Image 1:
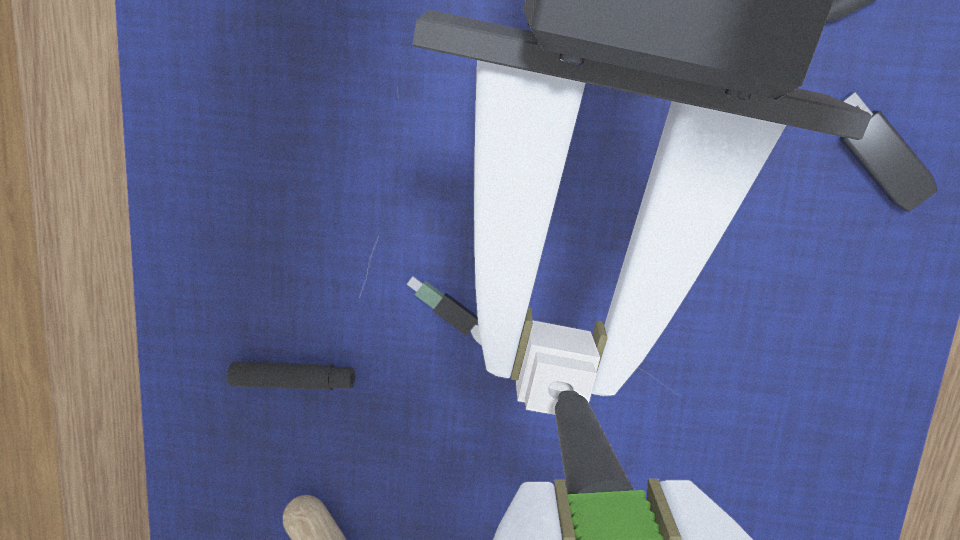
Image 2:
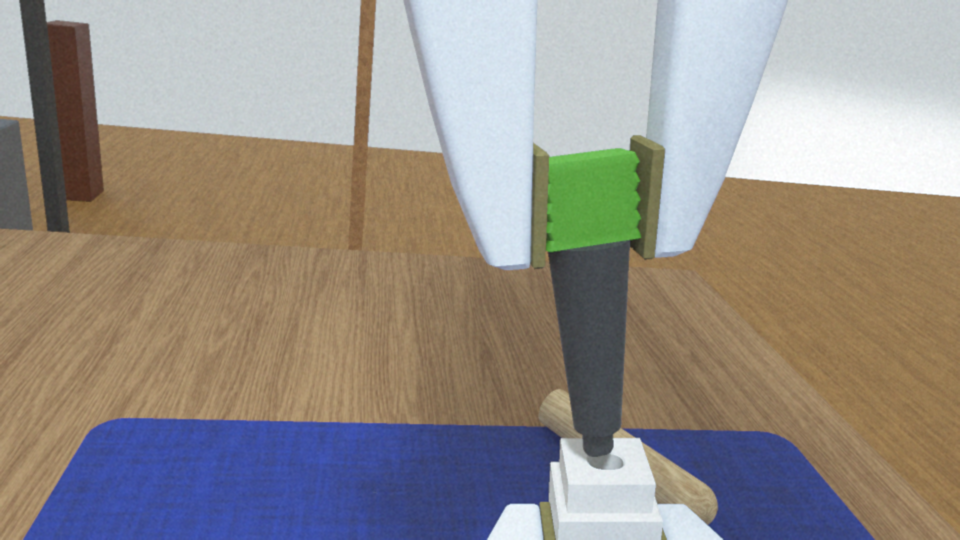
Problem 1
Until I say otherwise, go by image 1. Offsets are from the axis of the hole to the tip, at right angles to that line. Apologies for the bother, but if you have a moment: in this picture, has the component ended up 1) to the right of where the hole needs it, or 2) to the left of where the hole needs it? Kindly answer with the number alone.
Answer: 1
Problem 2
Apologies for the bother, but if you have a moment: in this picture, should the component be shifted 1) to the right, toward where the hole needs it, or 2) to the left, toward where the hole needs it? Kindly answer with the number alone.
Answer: 2
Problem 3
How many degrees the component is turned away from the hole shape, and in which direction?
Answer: 12° counterclockwise
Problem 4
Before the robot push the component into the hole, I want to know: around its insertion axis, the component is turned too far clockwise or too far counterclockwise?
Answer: Too far counterclockwise
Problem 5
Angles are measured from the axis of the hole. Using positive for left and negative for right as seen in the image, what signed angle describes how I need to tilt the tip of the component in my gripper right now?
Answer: -3°
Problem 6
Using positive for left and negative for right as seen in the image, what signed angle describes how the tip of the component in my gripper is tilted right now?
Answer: 3°
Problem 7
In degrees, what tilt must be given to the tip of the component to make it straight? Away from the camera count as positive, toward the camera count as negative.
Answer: +7°
